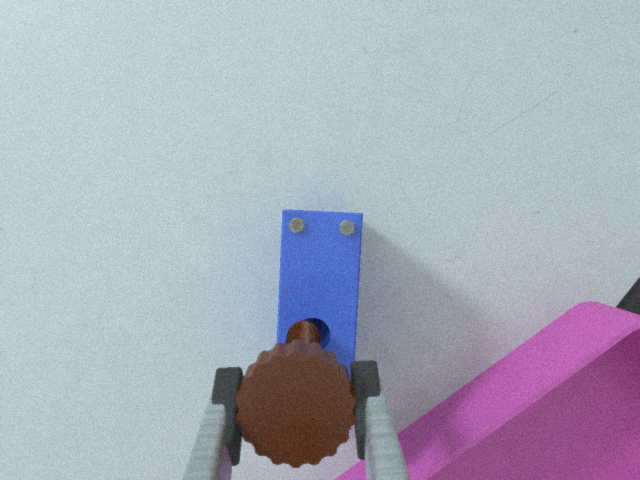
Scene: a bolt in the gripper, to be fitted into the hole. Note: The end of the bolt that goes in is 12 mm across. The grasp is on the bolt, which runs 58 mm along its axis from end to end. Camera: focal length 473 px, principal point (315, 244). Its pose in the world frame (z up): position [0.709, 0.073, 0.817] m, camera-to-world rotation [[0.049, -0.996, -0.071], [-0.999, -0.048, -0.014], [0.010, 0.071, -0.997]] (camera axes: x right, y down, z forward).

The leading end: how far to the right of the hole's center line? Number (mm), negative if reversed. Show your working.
Leading end at (303, 335), hole at (312, 335)
Gap along the axis ≈ 2.1 mm
Pushed straight in, it lands at (303, 334)
Its miss has a component of 9.2 px to the left
Scale that way ≈ 2.75 px/mm
Offset = 9.2 / 2.75 = 3.3 mm
Answer: -3.3
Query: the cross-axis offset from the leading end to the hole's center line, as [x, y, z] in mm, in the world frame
[-0.2, -3.4, 0.0]
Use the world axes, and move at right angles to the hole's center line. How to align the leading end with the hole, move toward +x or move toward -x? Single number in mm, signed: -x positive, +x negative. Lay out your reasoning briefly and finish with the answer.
Move to the right ≈ 3.4 mm, along [0.05, -1.00, 0.00]
Move toward the bottom of the picture ≈ 0.4 mm, along [-1.00, -0.05, 0.00]
x: 3.4 × 0.05 + 0.4 × -1.0 = -0.2 mm
Answer: 0.2
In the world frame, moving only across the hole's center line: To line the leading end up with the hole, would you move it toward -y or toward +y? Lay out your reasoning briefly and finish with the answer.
Move to the right ≈ 3.4 mm, along [0.05, -1.00, 0.00]
Move toward the bottom of the picture ≈ 0.4 mm, along [-1.00, -0.05, 0.00]
y: 3.4 × -1.0 + 0.4 × -0.05 = -3.4 mm
Answer: -y
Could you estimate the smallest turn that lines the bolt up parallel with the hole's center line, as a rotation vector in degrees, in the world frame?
[1, 2, 0]
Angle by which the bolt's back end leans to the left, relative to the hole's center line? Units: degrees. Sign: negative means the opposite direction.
1
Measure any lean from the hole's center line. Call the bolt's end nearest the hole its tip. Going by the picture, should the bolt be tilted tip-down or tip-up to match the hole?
tip-down
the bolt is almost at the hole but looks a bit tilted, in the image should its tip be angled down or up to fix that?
its tip should be angled down.
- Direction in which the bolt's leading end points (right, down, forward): [0.00, -0.11, 0.99]
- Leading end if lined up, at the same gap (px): (312, 336)
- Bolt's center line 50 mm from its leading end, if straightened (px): (300, 387)
